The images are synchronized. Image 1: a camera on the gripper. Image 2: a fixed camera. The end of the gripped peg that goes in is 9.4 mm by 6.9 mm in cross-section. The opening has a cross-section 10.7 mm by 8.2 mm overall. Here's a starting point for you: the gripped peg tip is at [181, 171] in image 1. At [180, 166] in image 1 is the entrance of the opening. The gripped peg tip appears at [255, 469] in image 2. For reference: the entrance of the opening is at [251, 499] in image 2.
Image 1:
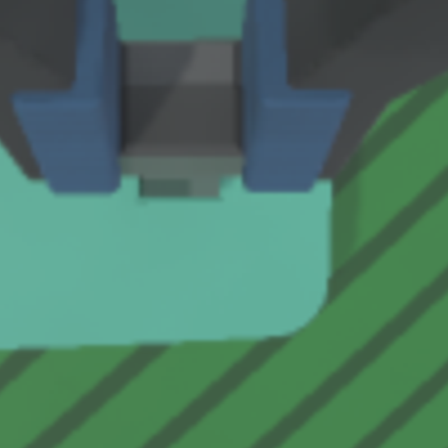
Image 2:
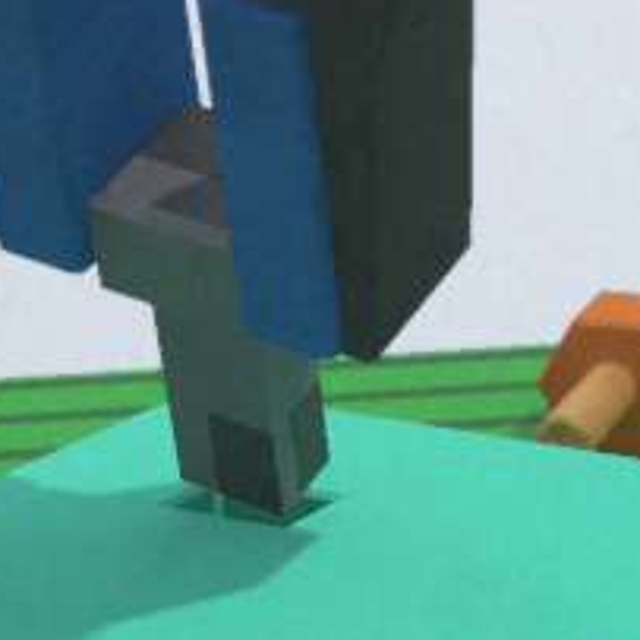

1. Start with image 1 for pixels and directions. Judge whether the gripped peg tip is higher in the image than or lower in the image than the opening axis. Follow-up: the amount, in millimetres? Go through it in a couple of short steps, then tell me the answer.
Tip at [181, 171], opening at [180, 166]
Gap along the axis ≈ 2.4 mm
Pushed straight in, it lands at [178, 168]
Its miss has a component of 1.7 px down in the image
Scale that way ≈ 7.51 px/mm
Offset = 1.7 / 7.51 = 0.2 mm
=> Lower, 0.2 mm
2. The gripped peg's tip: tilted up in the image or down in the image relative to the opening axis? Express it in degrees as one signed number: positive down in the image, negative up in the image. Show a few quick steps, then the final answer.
Tip at [181, 171]
30 mm back along its center line: [180, 94]
If it were straight, that would be at [231, 218]
The difference has a component of 120.4 px up in the image
At about 9.44 px/mm, that's 120.4 / 9.44 = 12.8 mm
Its tail end leans asin(12.8 / 30) = 25° that way, so its tip points down in the image
=> 25
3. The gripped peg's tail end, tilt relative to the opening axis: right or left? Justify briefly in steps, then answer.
Tip at [181, 171]
30 mm back along its center line: [180, 94]
If it were straight, that would be at [231, 218]
The difference has a component of 45.8 px left
At about 9.37 px/mm, that's 45.8 / 9.37 = 4.9 mm
Its tail end leans asin(4.9 / 30) = 9° that way, so its tip points right
=> Left
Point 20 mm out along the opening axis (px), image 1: [210, 194]
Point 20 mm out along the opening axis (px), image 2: [246, 248]
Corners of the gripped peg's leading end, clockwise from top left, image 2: [227, 423], [329, 460], [283, 517], [180, 479]
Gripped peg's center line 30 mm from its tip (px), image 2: [212, 169]
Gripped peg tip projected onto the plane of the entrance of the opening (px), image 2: [255, 499]
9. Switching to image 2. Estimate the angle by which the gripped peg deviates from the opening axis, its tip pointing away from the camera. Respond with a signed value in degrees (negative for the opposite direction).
27
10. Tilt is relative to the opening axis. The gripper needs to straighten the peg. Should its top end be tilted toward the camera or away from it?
away
